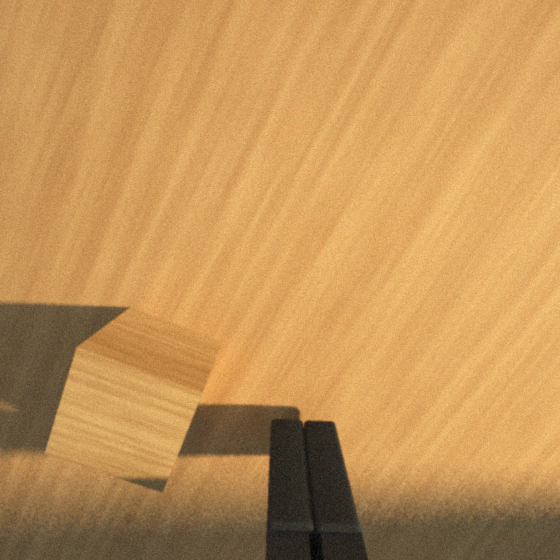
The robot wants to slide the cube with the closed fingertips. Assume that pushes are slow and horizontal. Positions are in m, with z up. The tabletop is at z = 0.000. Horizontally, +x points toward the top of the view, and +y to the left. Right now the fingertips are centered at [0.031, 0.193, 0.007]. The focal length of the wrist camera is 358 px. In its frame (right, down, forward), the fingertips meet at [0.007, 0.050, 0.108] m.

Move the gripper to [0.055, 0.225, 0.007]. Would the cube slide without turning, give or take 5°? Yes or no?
No
